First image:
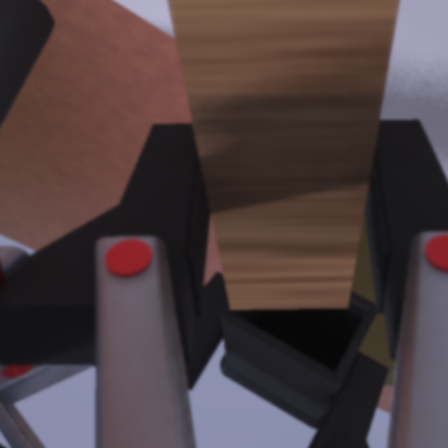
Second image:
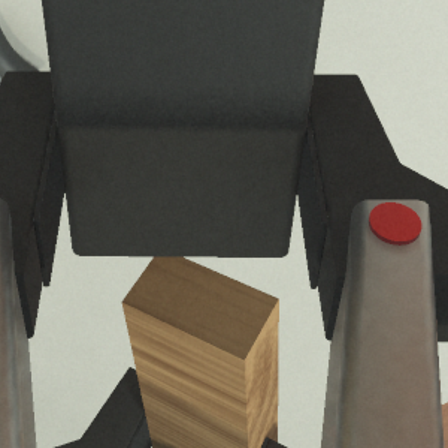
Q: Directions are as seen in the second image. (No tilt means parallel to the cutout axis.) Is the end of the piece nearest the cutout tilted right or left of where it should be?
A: left
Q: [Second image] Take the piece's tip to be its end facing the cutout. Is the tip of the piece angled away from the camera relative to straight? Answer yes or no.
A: no
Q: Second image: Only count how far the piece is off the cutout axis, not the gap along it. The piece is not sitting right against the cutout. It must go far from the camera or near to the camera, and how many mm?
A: Far from the camera, by 1.4 mm.
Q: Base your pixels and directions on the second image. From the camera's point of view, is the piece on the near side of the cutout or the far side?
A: The near side.
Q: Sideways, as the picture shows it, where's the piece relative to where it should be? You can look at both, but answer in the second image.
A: Too far right
